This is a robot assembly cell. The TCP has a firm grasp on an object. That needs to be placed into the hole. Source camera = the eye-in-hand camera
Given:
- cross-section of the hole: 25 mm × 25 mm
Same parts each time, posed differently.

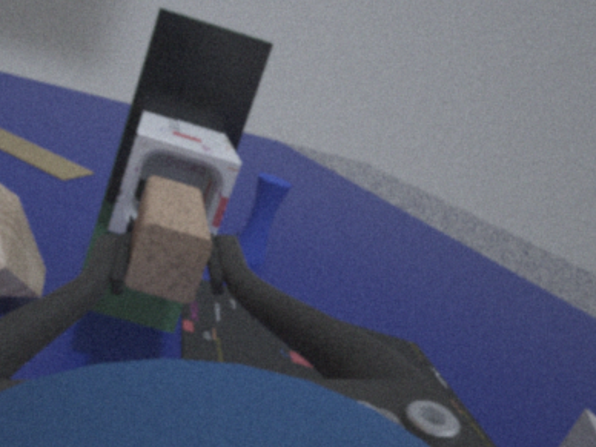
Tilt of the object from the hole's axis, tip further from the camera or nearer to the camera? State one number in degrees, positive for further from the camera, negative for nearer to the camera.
0

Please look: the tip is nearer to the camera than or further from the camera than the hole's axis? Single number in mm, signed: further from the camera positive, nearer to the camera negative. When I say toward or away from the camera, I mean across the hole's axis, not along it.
1.1

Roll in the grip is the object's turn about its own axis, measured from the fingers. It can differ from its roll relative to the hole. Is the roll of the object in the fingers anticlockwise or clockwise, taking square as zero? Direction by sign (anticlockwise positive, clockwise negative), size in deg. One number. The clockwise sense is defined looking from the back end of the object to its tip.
-17
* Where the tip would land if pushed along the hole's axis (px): (168, 201)
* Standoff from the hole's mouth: 6.0 mm

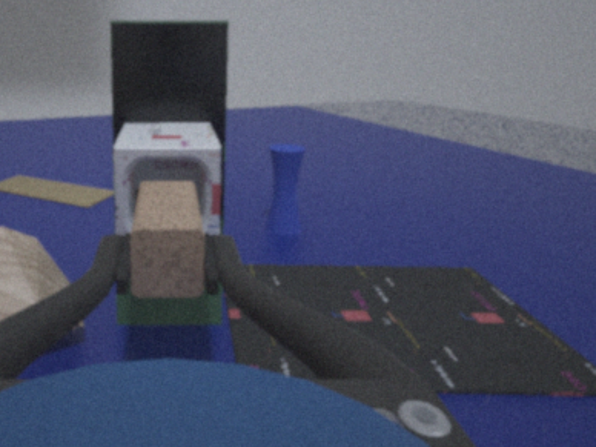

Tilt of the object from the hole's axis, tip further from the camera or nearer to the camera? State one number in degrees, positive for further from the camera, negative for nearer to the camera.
0

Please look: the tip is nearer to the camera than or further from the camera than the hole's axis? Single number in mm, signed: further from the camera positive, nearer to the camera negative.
0.0

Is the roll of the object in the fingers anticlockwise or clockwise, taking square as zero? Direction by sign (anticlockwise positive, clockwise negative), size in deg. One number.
0
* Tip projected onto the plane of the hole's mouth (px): (167, 198)
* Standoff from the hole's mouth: 8.2 mm

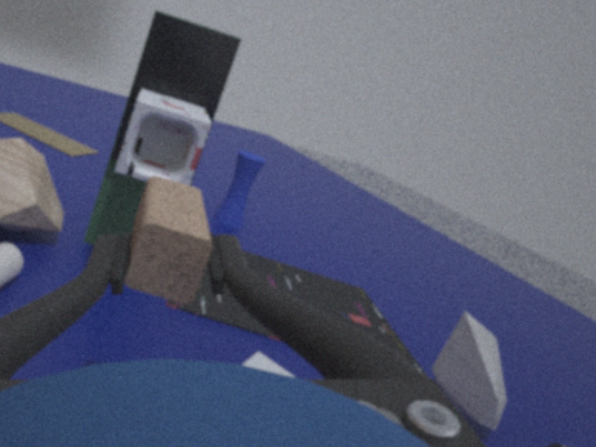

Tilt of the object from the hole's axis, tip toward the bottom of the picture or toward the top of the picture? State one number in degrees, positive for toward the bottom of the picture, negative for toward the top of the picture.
0

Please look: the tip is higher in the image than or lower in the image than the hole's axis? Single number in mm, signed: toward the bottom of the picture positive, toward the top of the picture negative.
3.2

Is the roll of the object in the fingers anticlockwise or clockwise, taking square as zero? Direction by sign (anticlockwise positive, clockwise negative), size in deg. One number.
-18
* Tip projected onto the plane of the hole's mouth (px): (167, 154)

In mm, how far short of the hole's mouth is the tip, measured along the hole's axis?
Unclear from nearly end-on: roughly 55 to 77 mm. A look from the side would settle it.

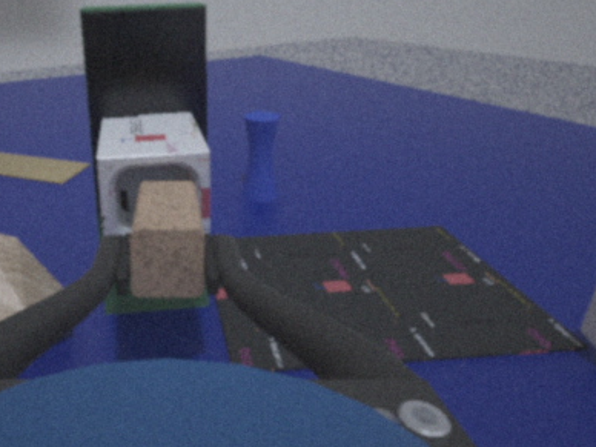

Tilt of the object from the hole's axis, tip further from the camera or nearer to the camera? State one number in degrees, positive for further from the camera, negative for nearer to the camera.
7

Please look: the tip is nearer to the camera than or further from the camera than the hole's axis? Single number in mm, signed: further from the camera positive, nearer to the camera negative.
-0.2

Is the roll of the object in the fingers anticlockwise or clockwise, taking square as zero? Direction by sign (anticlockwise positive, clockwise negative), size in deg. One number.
0
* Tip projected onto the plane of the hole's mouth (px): (166, 203)
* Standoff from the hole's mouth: 2.9 mm

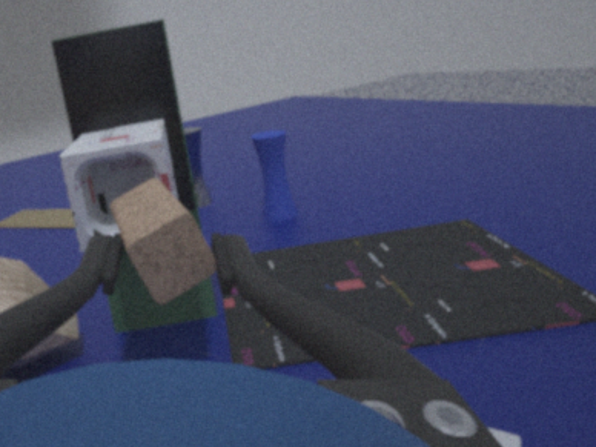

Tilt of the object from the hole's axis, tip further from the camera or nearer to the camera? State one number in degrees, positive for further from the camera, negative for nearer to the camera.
5

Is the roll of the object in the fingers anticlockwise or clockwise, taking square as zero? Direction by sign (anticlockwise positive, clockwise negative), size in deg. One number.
28
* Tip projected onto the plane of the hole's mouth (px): (147, 200)
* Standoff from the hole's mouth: 13.2 mm

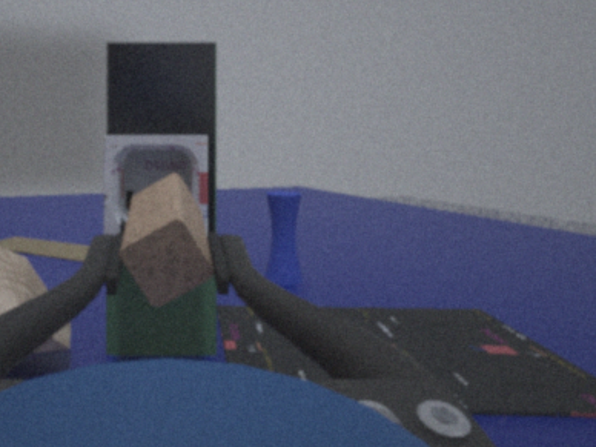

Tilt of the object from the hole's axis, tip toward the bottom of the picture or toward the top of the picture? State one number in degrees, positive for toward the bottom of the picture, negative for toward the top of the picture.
-12

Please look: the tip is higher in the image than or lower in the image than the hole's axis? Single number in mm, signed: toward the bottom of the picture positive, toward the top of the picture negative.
5.0

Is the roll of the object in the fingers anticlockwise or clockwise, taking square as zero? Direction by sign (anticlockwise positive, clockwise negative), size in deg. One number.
31
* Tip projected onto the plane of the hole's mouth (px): (167, 202)

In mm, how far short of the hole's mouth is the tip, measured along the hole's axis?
Unclear from nearly end-on: roughly 1 to 18 mm. A look from the side would settle it.

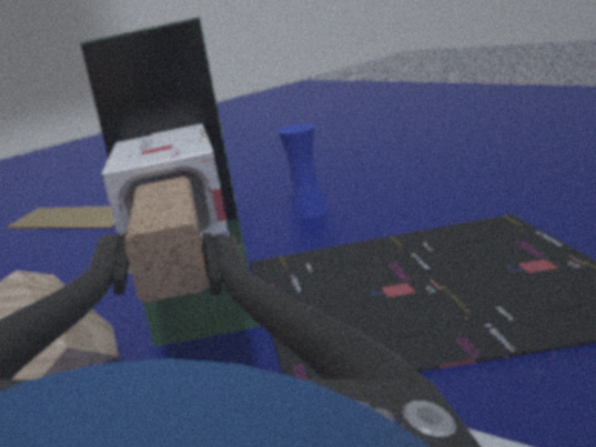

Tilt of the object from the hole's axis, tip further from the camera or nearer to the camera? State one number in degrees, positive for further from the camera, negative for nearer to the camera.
0

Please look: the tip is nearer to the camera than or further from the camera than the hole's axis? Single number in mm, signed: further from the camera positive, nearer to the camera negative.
-2.3

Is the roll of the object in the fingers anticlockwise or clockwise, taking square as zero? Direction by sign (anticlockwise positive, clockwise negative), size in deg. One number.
12
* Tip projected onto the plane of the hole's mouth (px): (167, 207)
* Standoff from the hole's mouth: 0.2 mm

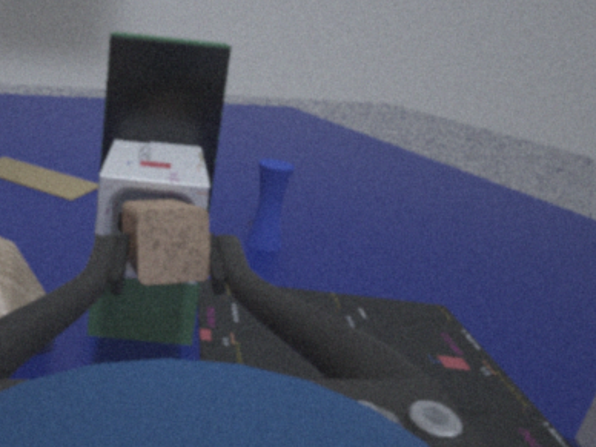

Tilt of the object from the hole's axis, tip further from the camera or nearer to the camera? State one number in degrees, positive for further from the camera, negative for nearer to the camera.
19

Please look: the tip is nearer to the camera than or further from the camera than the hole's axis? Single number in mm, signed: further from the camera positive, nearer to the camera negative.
-2.9

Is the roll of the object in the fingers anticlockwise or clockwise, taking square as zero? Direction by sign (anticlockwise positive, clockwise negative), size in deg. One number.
2
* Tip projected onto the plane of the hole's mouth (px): (150, 222)
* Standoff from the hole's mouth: 4.0 mm
